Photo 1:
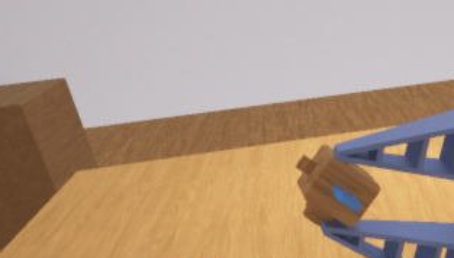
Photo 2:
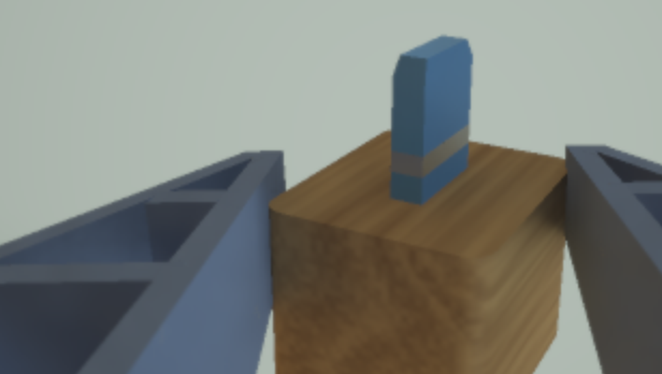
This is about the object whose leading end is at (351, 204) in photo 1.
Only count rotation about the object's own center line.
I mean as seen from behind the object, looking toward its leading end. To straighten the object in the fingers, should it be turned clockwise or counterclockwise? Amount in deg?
26° clockwise
